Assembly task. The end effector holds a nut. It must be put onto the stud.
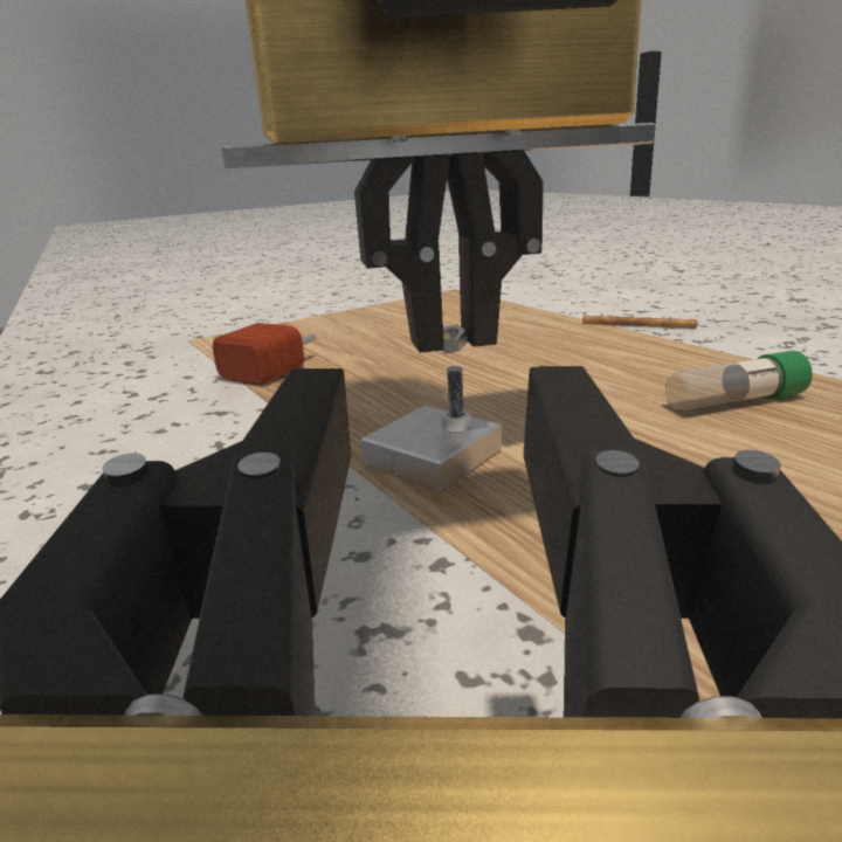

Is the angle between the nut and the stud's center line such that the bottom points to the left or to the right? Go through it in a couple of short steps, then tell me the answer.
Bottom at (453, 344)
10 mm back along its center line: (445, 322)
If it were straight, that would be at (452, 317)
The difference has a component of 7.0 px to the left
At about 2.87 px/mm, that's 7.0 / 2.87 = 2.4 mm
Its back end leans asin(2.4 / 10) = 14° that way, so its bottom points to the right
Answer: right

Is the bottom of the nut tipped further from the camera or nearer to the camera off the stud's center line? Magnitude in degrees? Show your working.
If it were straight, the nut would be seen about 74° from end-on
It's seen about 54° from end-on
Its back end leans 74 - 54 = 20° nearer to the camera, so its bottom points further from the camera
Answer: 20 degrees further

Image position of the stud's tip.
(454, 368)

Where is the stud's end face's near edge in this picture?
(454, 370)

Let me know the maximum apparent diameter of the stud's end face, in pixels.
16

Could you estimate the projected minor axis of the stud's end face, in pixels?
5

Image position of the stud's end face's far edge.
(454, 365)

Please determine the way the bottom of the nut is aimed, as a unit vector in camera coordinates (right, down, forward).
[0.31, 0.69, 0.66]

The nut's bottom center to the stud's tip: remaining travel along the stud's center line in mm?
8.8 mm

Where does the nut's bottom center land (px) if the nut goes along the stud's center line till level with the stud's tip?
(454, 368)
